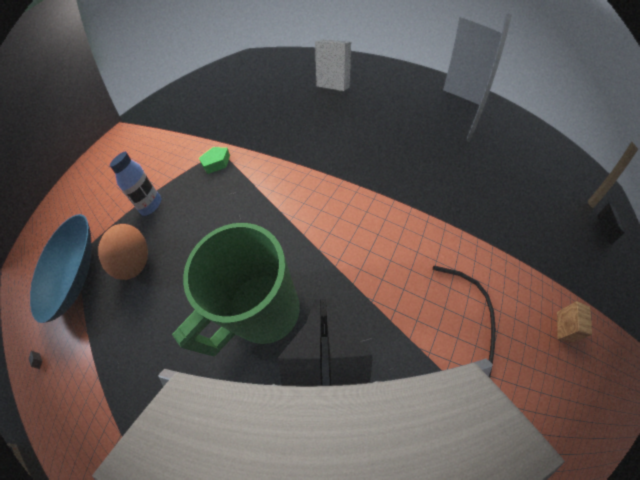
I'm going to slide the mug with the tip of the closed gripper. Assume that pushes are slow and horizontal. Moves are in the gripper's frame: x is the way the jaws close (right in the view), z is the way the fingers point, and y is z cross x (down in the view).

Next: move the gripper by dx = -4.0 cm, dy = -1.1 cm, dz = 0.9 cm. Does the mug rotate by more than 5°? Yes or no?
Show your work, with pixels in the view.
The push goes from [323, 308] to [268, 290].
In the view, it goes mostly left.
The center of mass is at [246, 300]. Projected to the push's height, it's at [242, 295].
The push's line passes above the center of mass.
Pushing left, above the center of mass, turns it counterclockwise.
Answer: Yes
